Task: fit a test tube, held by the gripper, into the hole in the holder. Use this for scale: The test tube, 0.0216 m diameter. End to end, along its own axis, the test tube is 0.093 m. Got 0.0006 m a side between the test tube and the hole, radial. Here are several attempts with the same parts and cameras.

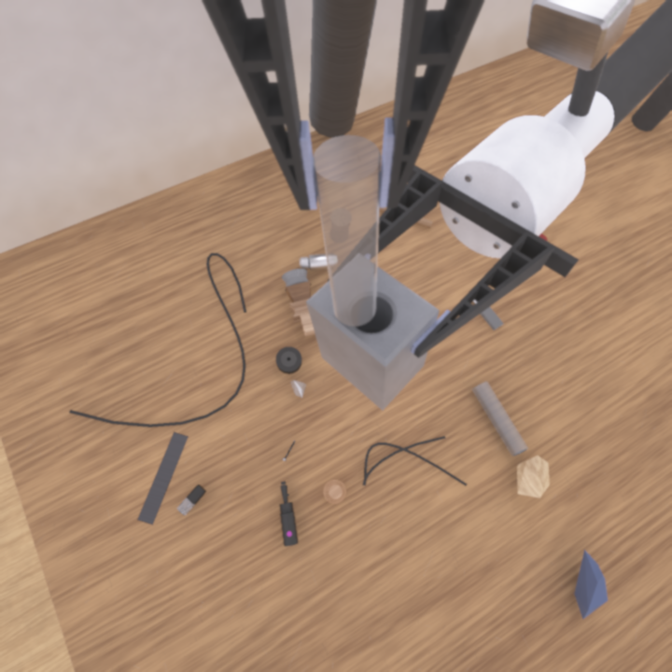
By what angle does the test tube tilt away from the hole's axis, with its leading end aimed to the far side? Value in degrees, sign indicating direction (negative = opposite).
-1.4
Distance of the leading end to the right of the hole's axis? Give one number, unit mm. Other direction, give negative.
-8.7
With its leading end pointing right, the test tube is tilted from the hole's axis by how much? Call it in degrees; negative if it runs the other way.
-0.8
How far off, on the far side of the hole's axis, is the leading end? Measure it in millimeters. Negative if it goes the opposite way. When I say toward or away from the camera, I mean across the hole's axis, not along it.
-1.2
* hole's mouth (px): x=371, y=312
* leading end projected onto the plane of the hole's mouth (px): x=355, y=315
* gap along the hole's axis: 7.0 mm

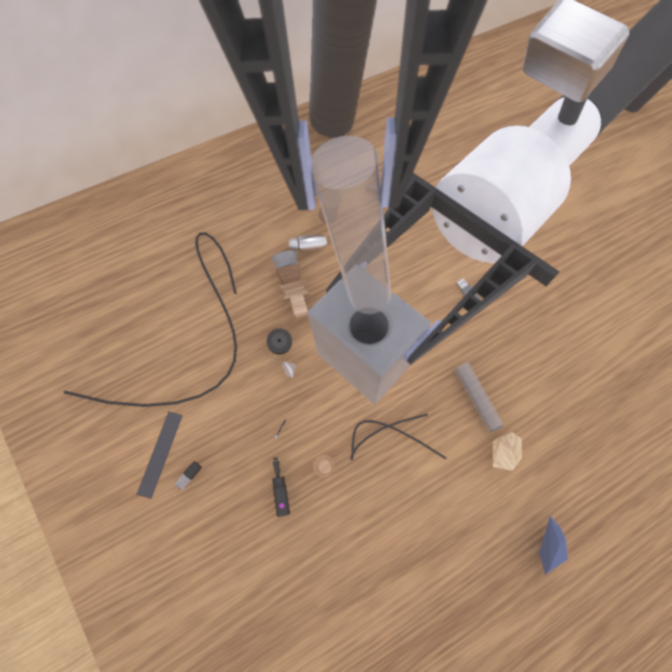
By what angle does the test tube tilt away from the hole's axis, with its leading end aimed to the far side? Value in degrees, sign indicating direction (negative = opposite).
-0.4
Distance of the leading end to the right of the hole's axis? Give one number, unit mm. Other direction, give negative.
-0.7
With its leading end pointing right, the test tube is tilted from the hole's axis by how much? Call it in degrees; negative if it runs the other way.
7.5
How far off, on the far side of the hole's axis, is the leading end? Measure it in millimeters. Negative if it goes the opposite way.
5.9
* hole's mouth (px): x=369, y=324
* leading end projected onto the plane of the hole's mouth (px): x=368, y=314
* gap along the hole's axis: 24.6 mm

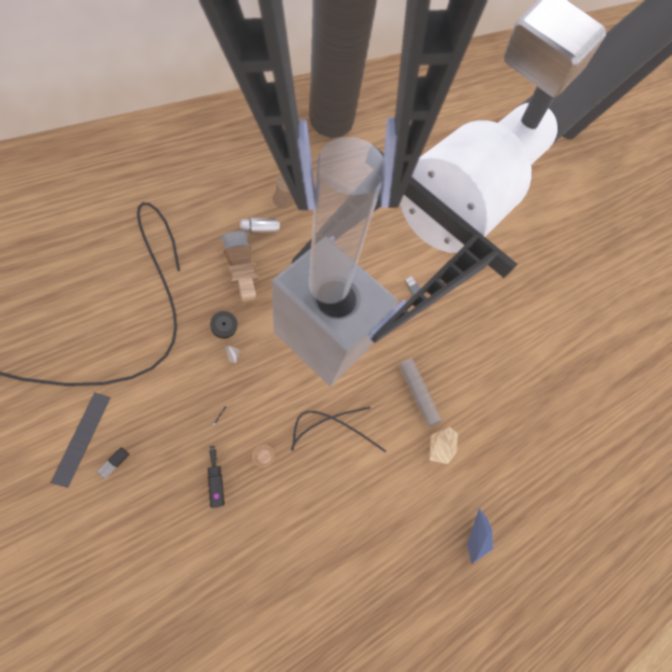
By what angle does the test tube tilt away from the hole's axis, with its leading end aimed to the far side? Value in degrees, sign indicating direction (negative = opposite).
4.3
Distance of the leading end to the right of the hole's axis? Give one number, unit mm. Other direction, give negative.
-5.7
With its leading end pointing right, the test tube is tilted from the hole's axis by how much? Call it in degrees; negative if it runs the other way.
1.2
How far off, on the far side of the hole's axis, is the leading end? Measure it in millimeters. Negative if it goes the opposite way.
0.7
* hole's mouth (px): x=336, y=297
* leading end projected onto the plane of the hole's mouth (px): x=327, y=293
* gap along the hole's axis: 10.7 mm
